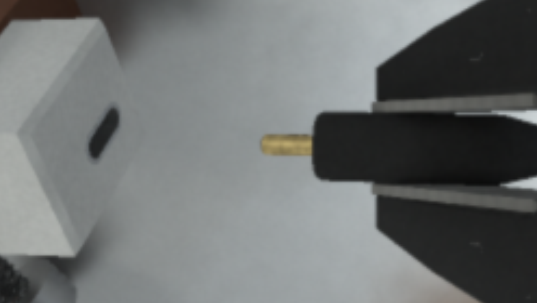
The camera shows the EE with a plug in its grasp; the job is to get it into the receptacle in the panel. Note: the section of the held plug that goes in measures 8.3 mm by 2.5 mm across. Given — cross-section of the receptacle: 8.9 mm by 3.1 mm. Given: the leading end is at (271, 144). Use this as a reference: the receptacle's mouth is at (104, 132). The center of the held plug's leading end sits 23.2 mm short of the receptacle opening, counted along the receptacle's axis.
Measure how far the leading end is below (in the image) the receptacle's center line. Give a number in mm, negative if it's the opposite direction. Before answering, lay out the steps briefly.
Leading end at (271, 144), receptacle at (104, 132)
Gap along the axis ≈ 23.2 mm
Pushed straight in, it lands at (102, 143)
Its miss has a component of 11.0 px toward the bottom of the picture
Scale that way ≈ 7.8 px/mm
Offset = 11.0 / 7.8 = 1.4 mm
Answer: 1.4

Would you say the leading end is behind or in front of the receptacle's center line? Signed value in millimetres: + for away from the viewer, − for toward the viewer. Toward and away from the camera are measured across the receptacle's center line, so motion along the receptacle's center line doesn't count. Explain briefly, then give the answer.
Leading end at (271, 144), receptacle at (104, 132)
Gap along the axis ≈ 23.2 mm
Pushed straight in, it lands at (102, 143)
Its miss has a component of 1.8 px toward the viewer
Scale that way ≈ 4.02 px/mm
Offset = 1.8 / 4.02 = 0.4 mm
Answer: -0.4

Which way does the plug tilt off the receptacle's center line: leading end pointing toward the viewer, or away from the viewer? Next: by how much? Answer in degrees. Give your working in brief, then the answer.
If it were straight, the plug would be seen about 68° from end-on
It's seen about 70° from end-on
Its back end leans 70 - 68 = 2° away from the viewer, so its leading end points toward the viewer
Answer: Toward, 2°

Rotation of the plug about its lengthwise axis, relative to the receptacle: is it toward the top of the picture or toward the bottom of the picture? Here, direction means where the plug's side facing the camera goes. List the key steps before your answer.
Across its leading end, its midline runs from (271, 154) to (272, 134)
Matched to the receptacle, that would run from (273, 152) to (269, 136)
So it's rolled about 39° toward the top of the picture
Answer: Up

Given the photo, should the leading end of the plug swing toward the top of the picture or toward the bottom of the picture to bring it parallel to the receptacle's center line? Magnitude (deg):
Down, 1°

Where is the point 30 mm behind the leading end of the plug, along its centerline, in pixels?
(517, 150)

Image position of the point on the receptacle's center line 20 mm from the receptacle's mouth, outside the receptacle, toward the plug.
(248, 132)

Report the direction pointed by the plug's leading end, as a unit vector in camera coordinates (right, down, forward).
[-0.97, -0.02, 0.24]

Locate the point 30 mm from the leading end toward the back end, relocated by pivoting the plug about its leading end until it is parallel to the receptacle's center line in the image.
(515, 145)
